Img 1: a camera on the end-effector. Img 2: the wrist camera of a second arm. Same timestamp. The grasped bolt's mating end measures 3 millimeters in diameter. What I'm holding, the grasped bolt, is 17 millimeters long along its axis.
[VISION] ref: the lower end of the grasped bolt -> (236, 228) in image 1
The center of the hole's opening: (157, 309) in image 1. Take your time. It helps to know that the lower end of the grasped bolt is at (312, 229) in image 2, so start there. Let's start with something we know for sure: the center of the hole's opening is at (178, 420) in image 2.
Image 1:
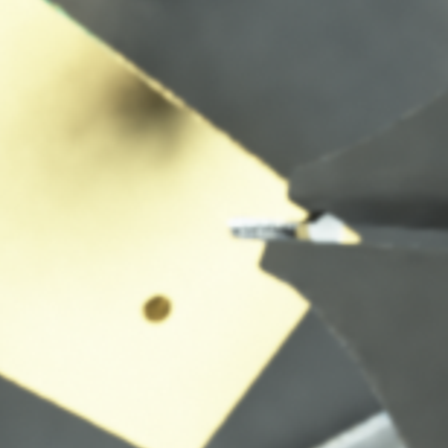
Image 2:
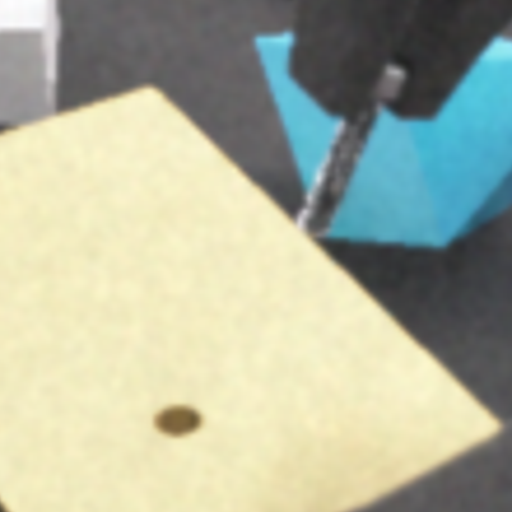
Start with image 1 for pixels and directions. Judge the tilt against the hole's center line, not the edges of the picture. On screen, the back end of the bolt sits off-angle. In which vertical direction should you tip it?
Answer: Down
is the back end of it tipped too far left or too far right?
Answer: right
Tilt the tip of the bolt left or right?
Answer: Right
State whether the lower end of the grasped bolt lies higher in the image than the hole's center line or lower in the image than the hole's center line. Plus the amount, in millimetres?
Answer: Higher, 15 mm
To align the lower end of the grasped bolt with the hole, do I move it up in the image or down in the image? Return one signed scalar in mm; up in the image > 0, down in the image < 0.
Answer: -15
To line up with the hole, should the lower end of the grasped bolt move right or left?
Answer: Left
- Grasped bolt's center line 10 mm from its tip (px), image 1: (286, 232)
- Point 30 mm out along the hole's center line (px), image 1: (224, 417)
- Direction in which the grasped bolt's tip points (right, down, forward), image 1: [-0.66, 0.00, 0.75]
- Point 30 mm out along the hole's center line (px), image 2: (160, 127)
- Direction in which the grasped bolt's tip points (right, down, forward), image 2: [-0.36, 0.73, 0.58]
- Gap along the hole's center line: 12 mm
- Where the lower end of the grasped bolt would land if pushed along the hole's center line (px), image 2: (313, 340)
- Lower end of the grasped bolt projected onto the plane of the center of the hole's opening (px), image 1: (207, 199)
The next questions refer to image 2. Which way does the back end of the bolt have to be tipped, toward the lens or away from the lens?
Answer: Toward the lens
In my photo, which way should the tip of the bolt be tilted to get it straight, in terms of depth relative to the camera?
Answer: Away from the camera
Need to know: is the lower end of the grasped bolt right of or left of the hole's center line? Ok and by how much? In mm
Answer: Right, 13 mm
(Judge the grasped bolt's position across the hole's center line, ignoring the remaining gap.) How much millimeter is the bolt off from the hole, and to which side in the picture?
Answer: 13 mm to the right
